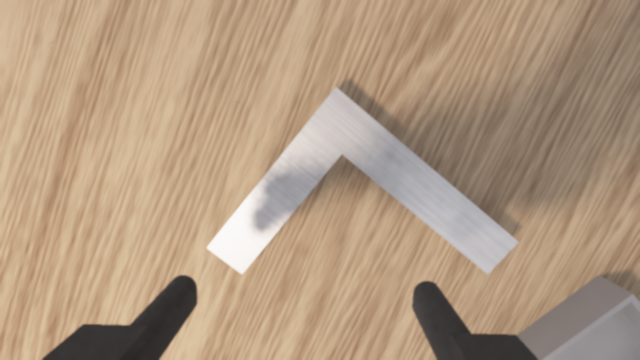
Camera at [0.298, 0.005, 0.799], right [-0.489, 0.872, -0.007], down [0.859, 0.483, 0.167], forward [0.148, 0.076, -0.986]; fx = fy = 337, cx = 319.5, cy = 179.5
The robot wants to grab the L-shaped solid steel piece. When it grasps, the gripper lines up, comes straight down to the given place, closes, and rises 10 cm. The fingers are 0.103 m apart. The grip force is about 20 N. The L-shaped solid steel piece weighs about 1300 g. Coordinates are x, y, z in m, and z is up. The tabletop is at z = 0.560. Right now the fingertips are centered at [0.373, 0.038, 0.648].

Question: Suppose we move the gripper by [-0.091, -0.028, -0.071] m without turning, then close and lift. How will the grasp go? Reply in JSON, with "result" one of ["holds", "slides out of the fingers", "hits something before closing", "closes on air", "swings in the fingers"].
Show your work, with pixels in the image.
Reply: Open fingertips: [260, 104] and [420, 107]
Their height above the table: 0.016 m
Way in: clear.
The fingers overlap it by 0.004 m from their tips.
They meet a corner or a slope.
That's too steep for friction to hold.
Answer: {"result": "slides out of the fingers"}

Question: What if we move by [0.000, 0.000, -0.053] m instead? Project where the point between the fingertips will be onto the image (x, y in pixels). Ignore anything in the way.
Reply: [309, 253]

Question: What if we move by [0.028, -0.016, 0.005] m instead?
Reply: [247, 331]

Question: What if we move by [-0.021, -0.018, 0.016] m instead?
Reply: [289, 255]

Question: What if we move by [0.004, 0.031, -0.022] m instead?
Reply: [352, 307]

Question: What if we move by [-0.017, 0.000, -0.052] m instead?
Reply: [322, 232]

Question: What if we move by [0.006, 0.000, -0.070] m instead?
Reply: [305, 251]

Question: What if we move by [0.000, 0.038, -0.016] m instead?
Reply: [369, 313]

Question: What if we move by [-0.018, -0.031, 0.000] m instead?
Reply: [266, 233]
